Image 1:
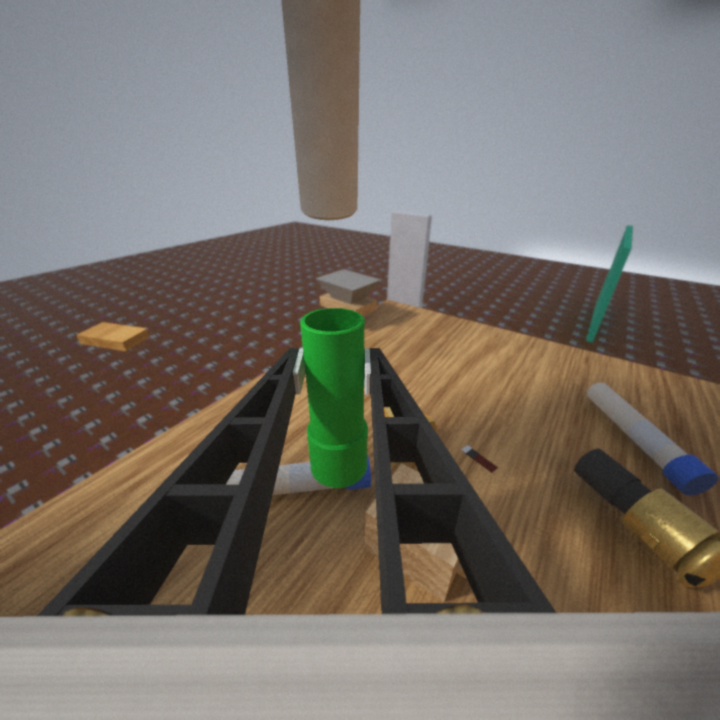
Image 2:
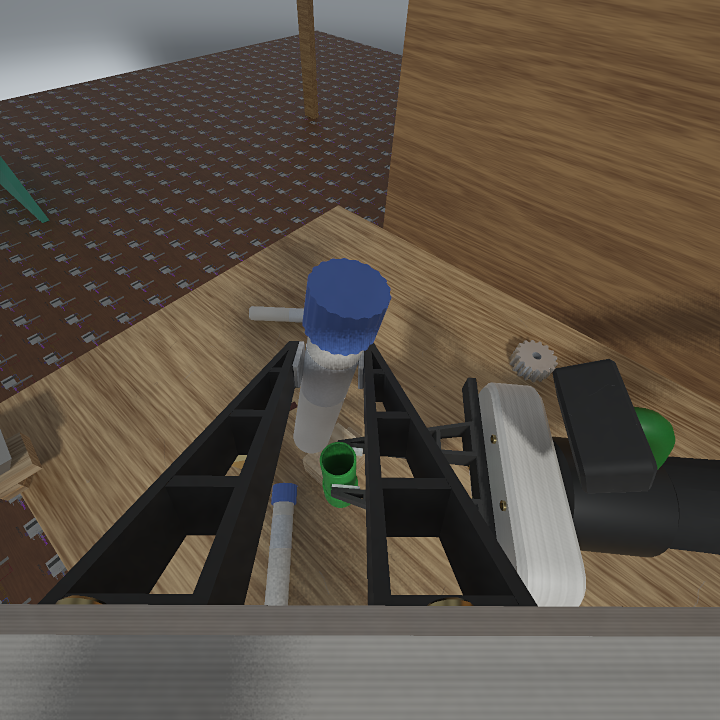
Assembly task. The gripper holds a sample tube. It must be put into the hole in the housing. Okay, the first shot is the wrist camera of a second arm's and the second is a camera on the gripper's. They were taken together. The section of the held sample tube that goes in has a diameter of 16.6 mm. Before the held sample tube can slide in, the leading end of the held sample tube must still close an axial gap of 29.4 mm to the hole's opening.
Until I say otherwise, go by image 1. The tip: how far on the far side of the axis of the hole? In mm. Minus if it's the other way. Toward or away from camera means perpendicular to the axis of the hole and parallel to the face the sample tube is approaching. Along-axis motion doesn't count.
11.5
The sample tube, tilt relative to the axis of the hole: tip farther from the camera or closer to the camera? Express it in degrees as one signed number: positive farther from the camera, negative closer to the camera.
11.0
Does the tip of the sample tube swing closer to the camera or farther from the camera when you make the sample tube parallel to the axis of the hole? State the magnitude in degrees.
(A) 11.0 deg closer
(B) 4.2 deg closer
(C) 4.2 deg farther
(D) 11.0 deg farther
A
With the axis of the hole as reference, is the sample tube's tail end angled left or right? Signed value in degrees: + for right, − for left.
0.2
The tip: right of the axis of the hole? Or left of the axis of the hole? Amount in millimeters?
right, 0.4 mm
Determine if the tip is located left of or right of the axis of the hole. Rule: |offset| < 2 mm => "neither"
neither
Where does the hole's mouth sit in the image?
[332, 319]
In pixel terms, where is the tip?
[329, 211]
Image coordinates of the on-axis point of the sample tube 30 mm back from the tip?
[324, 79]
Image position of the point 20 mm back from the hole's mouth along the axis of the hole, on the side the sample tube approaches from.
[329, 253]
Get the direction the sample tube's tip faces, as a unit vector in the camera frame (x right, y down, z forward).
[-0.02, 0.75, 0.66]
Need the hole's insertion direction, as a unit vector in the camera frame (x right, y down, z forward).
[0.00, 0.86, 0.51]
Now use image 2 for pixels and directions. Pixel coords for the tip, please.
[311, 436]
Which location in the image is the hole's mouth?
[338, 459]
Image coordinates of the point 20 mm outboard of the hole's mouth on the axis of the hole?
[336, 445]
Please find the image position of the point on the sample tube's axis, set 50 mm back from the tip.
[325, 381]
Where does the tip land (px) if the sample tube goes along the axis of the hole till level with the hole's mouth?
[316, 458]
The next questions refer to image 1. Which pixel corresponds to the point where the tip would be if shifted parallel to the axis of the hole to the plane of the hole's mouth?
[333, 305]
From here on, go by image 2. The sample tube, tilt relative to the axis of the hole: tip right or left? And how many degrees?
left, 10.7 deg
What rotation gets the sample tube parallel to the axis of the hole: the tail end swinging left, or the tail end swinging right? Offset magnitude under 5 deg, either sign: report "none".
left
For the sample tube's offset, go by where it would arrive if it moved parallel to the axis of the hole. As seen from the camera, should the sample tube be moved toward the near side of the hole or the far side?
near
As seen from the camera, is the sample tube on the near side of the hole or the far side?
far
